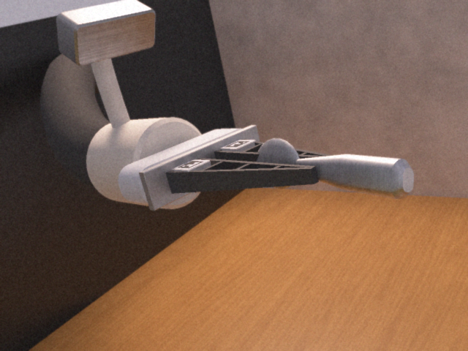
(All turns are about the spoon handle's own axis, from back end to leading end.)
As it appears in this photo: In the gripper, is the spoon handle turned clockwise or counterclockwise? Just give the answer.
Clockwise

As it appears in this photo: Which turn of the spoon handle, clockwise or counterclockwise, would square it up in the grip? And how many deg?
15° counterclockwise

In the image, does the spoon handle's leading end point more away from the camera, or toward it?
Toward

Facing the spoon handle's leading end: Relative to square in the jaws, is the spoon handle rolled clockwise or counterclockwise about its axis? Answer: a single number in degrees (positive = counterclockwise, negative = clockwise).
-15
